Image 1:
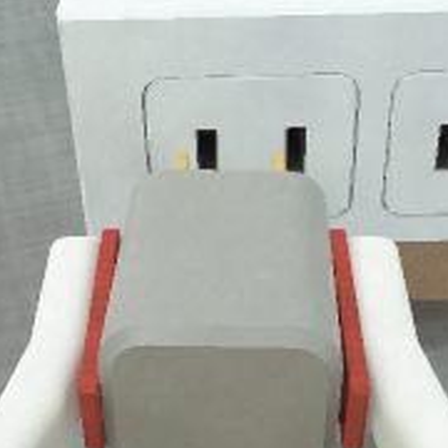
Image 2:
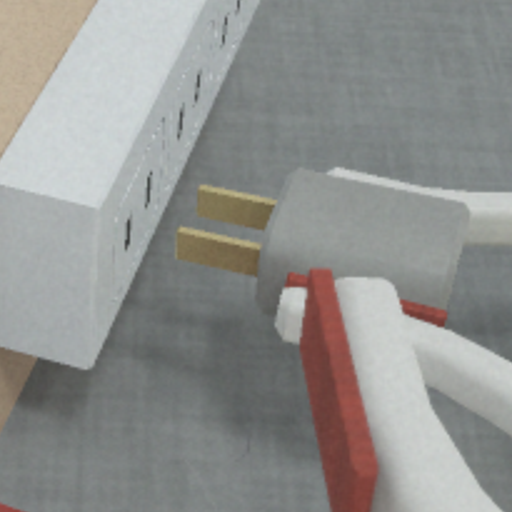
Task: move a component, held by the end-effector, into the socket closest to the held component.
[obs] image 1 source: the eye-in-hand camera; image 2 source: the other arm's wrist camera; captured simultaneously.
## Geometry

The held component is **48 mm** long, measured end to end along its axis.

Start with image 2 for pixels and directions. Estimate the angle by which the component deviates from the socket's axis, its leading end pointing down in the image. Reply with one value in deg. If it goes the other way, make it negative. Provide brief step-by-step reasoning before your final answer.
Leading end at [187, 220]
30 mm back along its center line: [352, 256]
If it were straight, that would be at [352, 260]
The difference has a component of 3.9 px up in the image
At about 5.77 px/mm, that's 3.9 / 5.77 = 0.7 mm
Its back end leans asin(0.7 / 30) = 1° that way, so its leading end points down in the image
Final answer: 1
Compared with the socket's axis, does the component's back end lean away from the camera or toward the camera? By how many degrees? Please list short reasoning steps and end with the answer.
If it were straight, the component would be seen about 81° from end-on
It's seen about 78° from end-on
Its back end leans 81 - 78 = 3° toward the camera, so its leading end points away from the camera
Final answer: Toward, 3°
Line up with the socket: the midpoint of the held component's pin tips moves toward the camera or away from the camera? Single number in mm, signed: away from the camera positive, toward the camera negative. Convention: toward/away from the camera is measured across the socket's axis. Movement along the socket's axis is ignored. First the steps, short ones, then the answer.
Image 2: leading end at [187, 220], socket at [138, 211]
Image 1: leading end at [230, 171], socket at [251, 152]
Let g be the gap along the axis, d the offset away from image 2's camera, and s the offset downward in image 2
s ≈ -0.4 mm
In image 2 it looks 8.9 mm out along the axis: 0.98 g + 0.19 d = 8.9
In image 1 it looks -2.8 mm across the axis (right is positive): 0.73 d - 0.69 s = -2.8
Solving: g = 9.9 mm, d = -4.2 mm
Final answer: 4.2
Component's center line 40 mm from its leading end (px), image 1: [222, 363]
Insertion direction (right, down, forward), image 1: [0.00, -0.64, 0.77]
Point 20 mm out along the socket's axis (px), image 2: [243, 236]
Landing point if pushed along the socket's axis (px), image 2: [134, 208]
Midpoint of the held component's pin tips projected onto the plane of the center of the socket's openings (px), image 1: [230, 133]
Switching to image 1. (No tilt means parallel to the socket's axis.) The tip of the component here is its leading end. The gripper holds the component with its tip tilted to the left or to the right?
The tip is tilted to the right.
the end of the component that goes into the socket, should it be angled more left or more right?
left
